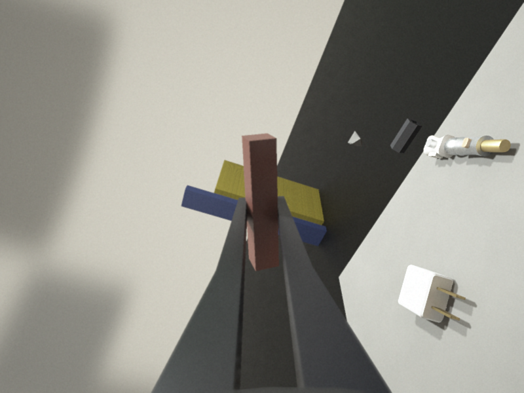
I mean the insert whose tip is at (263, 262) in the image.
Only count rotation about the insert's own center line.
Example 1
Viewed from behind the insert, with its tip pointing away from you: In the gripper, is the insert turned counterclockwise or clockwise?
Counterclockwise
